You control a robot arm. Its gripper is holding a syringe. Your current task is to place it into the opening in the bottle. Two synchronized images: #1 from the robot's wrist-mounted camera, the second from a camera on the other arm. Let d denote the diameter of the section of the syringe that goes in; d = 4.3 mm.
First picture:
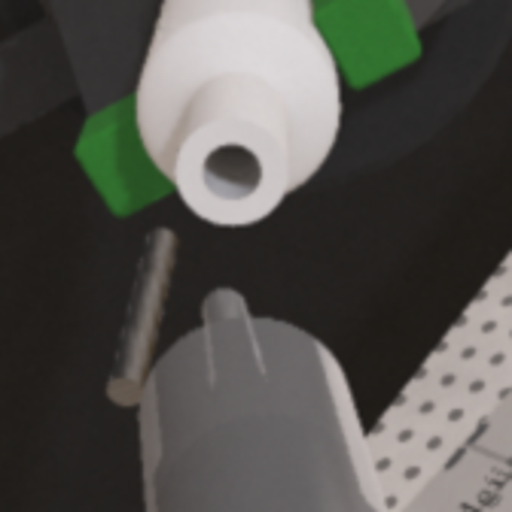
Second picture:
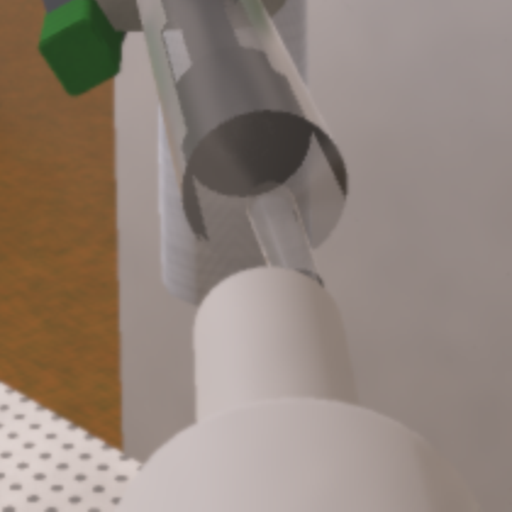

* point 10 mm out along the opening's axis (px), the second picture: [258, 246]
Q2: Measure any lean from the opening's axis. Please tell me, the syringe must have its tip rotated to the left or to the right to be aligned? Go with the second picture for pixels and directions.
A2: To the left.
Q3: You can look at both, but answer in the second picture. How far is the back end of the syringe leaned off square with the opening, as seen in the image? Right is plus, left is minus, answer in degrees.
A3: -6°
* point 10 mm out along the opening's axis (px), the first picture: [228, 211]
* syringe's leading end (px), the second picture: [301, 290]
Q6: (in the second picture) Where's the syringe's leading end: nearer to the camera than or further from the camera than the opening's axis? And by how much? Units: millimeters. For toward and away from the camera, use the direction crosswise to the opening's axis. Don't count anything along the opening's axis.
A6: 6.4 mm further
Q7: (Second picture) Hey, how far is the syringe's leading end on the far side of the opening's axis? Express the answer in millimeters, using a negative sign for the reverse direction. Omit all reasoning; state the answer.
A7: 6.4
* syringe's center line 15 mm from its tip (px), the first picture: [241, 398]
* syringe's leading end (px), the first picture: [224, 308]
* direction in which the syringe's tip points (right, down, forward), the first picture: [-0.09, -0.29, 0.95]
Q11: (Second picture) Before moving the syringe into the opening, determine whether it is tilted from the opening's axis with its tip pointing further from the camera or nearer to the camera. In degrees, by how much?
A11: 4 degrees nearer
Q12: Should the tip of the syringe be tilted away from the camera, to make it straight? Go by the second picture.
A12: Yes
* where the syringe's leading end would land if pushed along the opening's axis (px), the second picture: [321, 411]
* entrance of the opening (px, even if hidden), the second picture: [268, 332]
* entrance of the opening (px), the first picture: [231, 172]
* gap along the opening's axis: 13.5 mm
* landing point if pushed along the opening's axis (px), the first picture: [229, 247]
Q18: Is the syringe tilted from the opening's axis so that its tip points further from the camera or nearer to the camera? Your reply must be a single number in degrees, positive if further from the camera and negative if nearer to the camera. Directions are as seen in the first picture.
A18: -1
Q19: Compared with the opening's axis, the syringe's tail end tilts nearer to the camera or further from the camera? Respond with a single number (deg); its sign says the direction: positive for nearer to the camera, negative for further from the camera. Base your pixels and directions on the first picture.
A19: -1
